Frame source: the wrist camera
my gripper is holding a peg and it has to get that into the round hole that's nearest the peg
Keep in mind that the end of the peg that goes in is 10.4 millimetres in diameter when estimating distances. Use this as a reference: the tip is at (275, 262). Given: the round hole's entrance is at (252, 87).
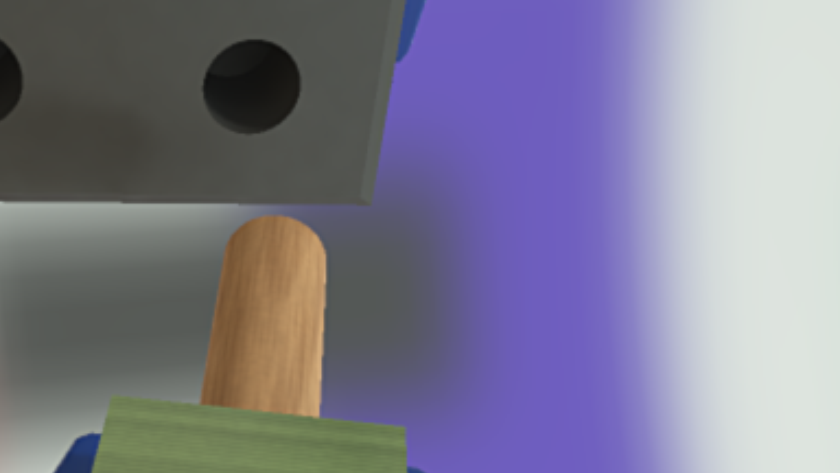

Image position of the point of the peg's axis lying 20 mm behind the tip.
(263, 373)

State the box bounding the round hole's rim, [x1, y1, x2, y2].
[202, 39, 300, 134]

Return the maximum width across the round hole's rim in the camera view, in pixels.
100 px

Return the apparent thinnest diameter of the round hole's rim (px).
93 px

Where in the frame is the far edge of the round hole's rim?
(268, 130)

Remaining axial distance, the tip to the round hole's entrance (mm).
19.6 mm

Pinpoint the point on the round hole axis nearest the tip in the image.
(287, 174)

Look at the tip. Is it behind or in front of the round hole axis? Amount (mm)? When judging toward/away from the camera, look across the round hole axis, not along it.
behind, 8.7 mm

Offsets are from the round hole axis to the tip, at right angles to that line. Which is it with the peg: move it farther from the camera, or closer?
Move it closer to the camera, 8.7 mm.

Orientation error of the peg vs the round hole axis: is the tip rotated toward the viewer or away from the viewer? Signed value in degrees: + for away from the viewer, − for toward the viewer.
6

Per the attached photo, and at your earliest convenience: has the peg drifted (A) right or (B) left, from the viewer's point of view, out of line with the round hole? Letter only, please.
B

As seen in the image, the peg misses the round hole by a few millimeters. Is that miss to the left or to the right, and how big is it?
To the left, 4.2 mm

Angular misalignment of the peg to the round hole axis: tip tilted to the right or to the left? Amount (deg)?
right, 12°

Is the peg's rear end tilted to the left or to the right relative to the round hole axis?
left
